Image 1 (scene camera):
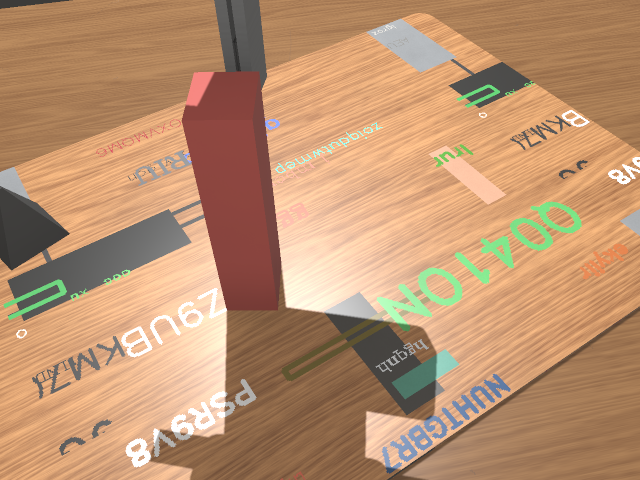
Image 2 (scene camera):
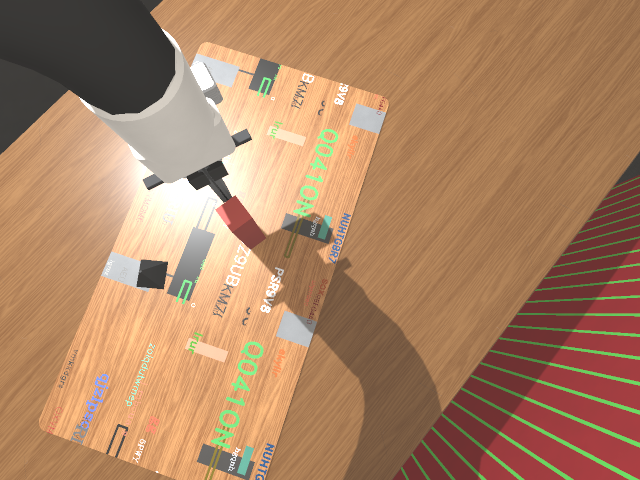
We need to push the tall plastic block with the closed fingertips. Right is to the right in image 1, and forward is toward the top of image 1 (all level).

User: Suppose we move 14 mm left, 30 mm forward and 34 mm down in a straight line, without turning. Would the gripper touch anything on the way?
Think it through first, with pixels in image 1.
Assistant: Path of the gripper's tip: (249, 89) to (234, 110)
Height above the table: 102 mm to 68 mm
Nothing is in the way.
Answer: No.
